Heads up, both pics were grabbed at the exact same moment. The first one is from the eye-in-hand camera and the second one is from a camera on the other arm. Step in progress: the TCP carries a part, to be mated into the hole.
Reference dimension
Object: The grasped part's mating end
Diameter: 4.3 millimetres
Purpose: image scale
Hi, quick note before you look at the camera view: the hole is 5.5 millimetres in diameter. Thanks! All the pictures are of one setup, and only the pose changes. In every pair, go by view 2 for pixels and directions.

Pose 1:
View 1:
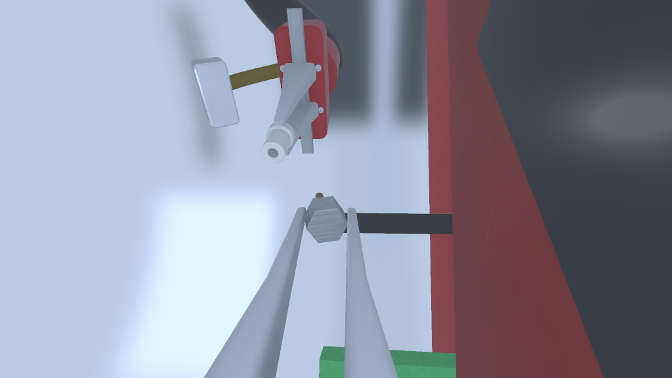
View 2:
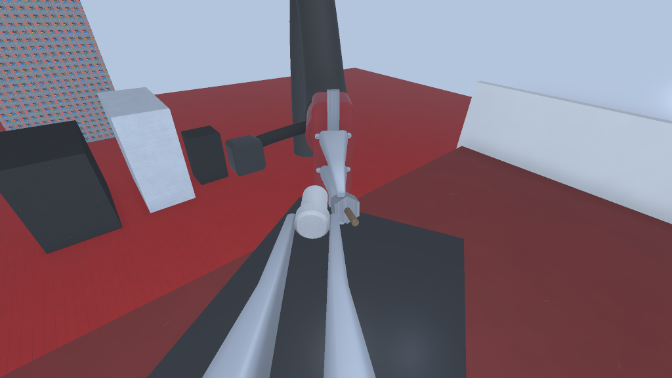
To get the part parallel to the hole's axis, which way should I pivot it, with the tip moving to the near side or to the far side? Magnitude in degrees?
Far side, 13°
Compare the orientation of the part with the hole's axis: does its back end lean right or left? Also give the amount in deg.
Left, 12°

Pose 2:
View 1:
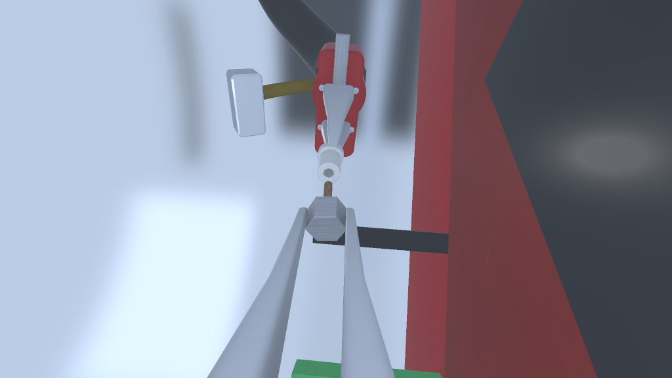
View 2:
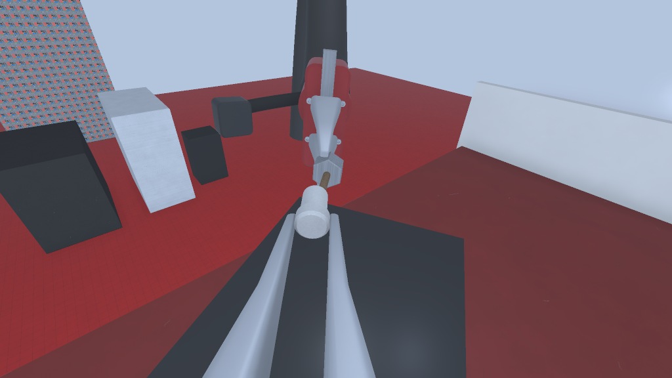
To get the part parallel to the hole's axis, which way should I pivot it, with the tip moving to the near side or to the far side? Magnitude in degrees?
Far side, 1°
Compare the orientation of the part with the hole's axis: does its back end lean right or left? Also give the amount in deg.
Right, 6°

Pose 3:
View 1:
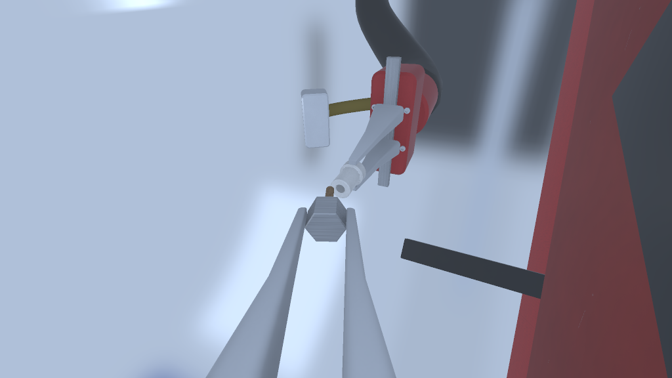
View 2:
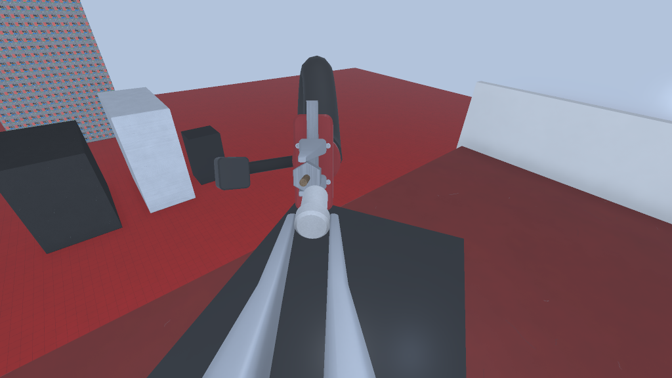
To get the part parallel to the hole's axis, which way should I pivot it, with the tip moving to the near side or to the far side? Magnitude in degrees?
Far side, 21°
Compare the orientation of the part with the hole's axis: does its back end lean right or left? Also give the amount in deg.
Right, 4°

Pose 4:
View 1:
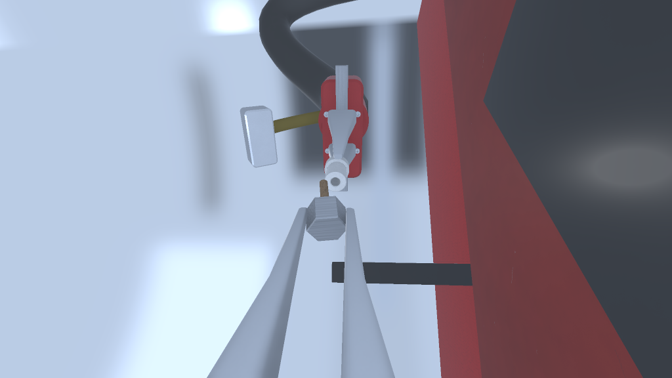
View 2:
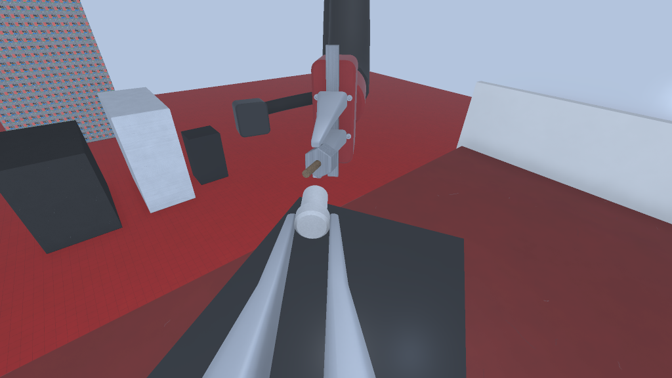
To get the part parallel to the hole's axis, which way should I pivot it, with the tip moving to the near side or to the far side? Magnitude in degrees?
Far side, 5°
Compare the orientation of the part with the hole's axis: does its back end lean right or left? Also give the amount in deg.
Right, 18°

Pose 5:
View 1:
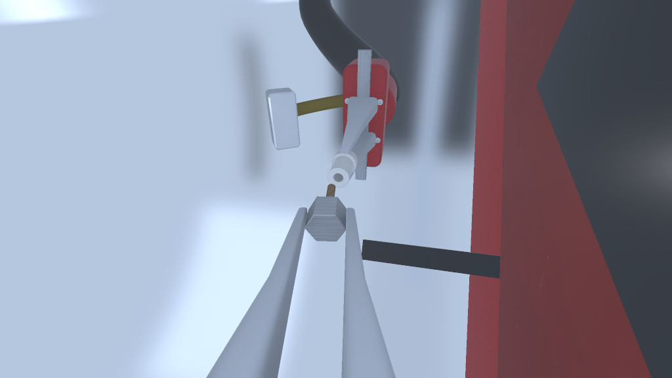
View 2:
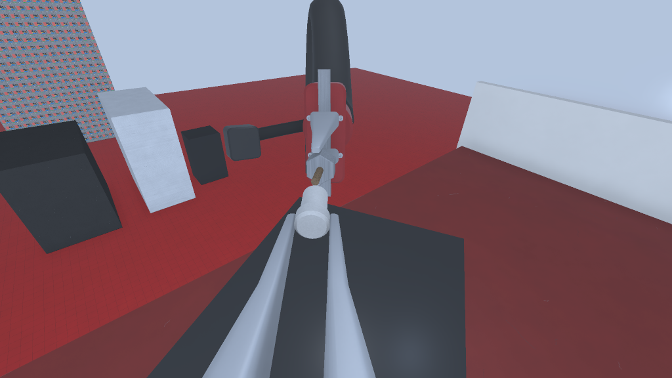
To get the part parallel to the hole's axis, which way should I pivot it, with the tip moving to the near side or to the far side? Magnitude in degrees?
Far side, 7°
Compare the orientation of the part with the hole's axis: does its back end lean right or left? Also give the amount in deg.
Right, 6°

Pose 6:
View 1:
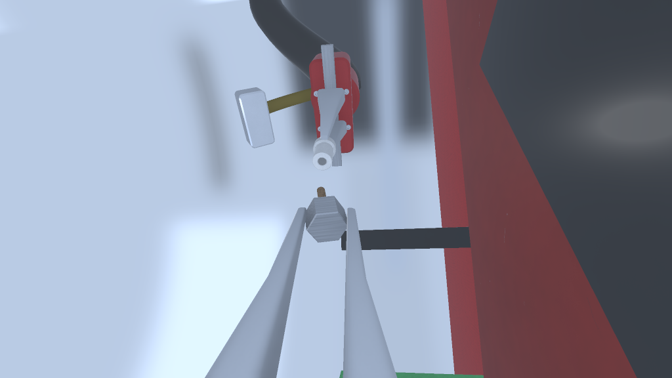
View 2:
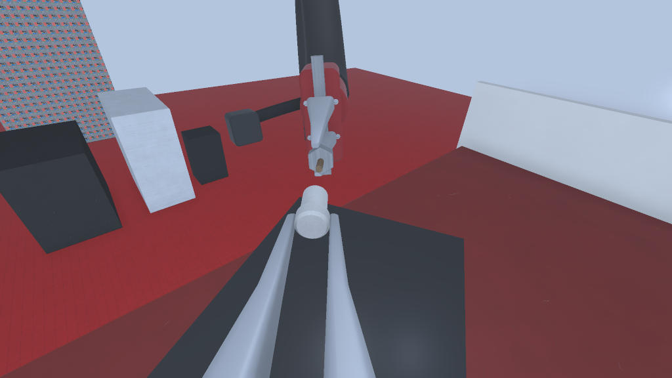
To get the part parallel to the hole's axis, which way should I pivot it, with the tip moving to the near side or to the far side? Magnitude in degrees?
Far side, 11°
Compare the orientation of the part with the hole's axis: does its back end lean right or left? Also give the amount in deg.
Right, 2°
